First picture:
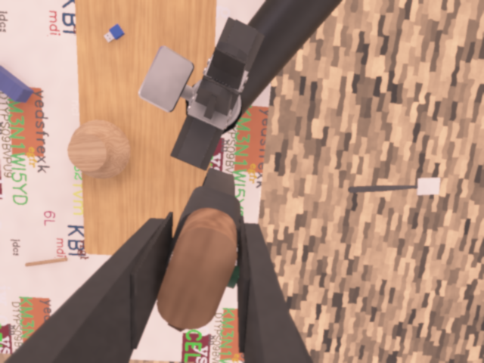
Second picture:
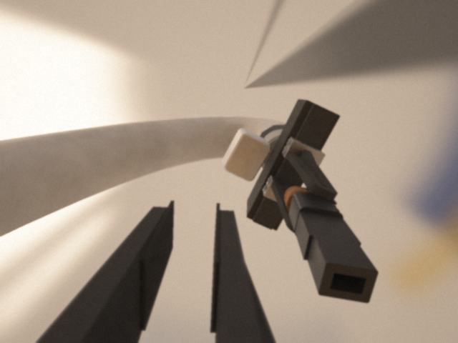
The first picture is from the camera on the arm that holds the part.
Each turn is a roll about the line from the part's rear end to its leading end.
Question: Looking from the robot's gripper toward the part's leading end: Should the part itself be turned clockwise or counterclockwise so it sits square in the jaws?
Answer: counterclockwise
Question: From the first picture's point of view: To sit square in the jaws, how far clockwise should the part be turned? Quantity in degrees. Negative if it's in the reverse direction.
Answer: -16.6
